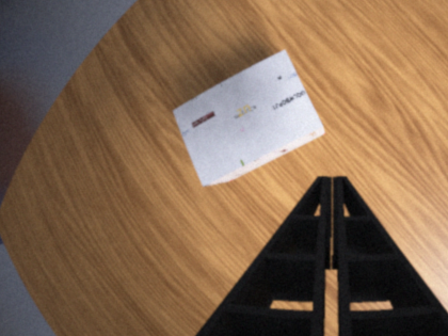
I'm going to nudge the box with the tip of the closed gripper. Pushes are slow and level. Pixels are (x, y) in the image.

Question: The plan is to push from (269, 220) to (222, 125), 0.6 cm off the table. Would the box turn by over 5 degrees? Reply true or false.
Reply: true

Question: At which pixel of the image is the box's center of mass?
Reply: (253, 122)

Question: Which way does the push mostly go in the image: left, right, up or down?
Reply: up
